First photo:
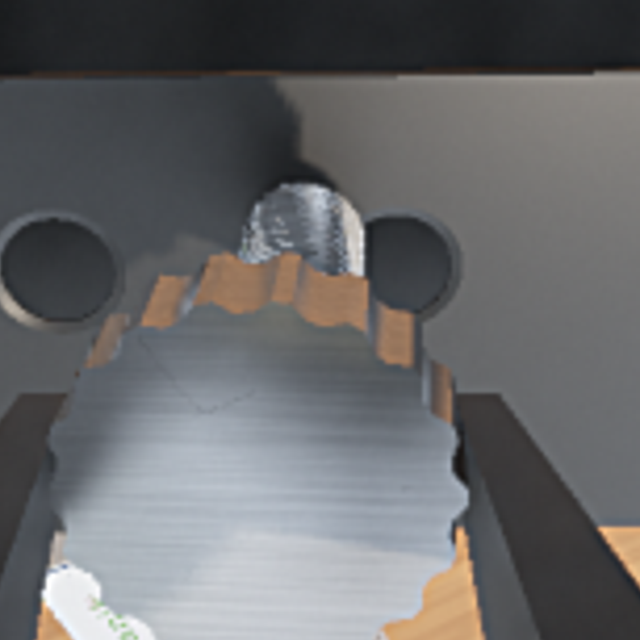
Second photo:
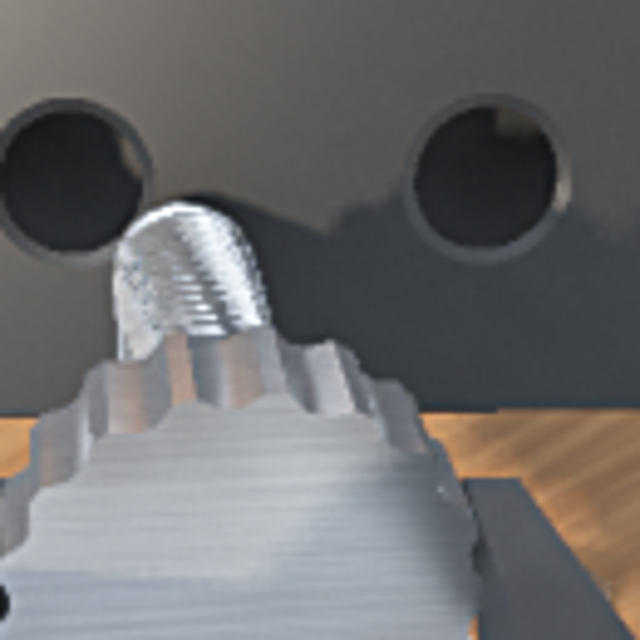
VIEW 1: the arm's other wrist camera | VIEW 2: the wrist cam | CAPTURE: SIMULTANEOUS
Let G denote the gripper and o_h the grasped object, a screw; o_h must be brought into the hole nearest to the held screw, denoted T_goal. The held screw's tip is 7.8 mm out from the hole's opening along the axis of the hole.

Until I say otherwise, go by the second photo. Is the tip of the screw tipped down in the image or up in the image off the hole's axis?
Up
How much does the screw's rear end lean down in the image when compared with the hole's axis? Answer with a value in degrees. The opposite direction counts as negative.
7
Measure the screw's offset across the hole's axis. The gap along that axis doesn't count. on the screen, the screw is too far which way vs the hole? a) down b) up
a
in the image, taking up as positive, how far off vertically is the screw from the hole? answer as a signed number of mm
-10.0 mm
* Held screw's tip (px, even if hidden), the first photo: (304, 238)
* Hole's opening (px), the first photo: (393, 270)
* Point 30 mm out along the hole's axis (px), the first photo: (408, 359)
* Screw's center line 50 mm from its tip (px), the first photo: (279, 363)
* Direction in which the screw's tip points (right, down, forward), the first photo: [0.09, -0.49, 0.87]
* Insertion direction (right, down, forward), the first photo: [0.00, -0.59, 0.81]
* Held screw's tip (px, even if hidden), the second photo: (183, 269)
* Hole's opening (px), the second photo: (70, 184)
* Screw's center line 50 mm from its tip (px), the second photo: (213, 438)
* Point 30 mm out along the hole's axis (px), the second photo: (49, 241)
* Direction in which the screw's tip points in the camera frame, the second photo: [-0.10, -0.55, 0.83]
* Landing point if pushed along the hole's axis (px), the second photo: (185, 254)
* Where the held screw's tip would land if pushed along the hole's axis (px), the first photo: (303, 217)
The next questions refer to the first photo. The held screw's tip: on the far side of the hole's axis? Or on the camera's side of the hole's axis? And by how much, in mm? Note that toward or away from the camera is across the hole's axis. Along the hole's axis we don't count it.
Camera's side, 12.1 mm
